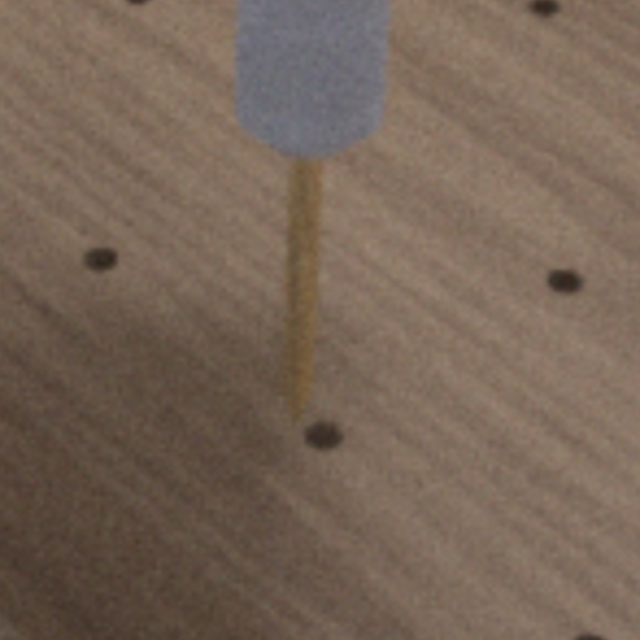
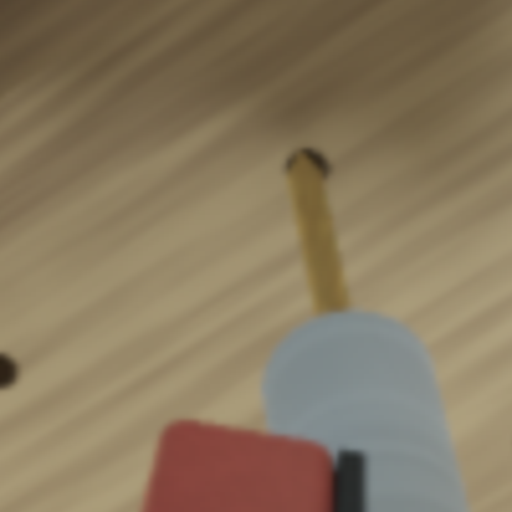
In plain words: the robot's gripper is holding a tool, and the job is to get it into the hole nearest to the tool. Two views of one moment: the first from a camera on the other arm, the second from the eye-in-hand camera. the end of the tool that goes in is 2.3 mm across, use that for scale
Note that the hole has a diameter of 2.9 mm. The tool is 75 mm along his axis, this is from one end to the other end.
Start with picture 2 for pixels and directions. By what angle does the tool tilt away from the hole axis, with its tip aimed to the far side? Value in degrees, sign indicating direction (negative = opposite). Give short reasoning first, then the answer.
If it were straight, the tool would be seen about 28° from end-on
It's seen about 30° from end-on
Its tail end leans 30 - 28 = 2° to the far side, so its tip points to the near side
=> -2

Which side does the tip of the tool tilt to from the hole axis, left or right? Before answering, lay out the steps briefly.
Tip at x=299, y=153
30 mm back along its center line: x=354, y=415
If it were straight, that would be at x=287, y=407
The difference has a component of 67.4 px right
At about 17.9 px/mm, that's 67.4 / 17.9 = 3.8 mm
Its tail end leans asin(3.8 / 30) = 7° that way, so its tip points left
=> left

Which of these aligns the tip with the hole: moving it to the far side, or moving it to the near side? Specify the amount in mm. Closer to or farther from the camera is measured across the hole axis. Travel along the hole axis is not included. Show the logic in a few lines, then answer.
Picture 2: tip at x=299, y=153, hole at x=306, y=169
Picture 1: tip at x=295, y=424, hole at x=323, y=436
Let g be the gap along the axis, d the offset away from picture 2's camera, and s the offset to the right in picture 2
s ≈ -0.5 mm
In picture 2 it looks -1.0 mm out along the axis: 0.48 g + 0.88 d = -1.0
In picture 1 it looks 0.8 mm out along the axis: 0.69 g + 0.08 d + 0.72 s = 0.8
Solving: g = 1.9 mm, d = -2.2 mm
=> far side, 2.2 mm
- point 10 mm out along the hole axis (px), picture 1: x=327, y=339
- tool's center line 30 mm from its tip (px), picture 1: x=310, y=70
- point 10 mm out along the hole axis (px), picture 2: x=303, y=246
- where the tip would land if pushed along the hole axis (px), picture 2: x=300, y=139
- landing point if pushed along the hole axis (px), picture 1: x=294, y=442

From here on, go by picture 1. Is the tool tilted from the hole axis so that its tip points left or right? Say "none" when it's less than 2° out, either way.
none

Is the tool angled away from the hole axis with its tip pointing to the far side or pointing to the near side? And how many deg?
near side, 7°
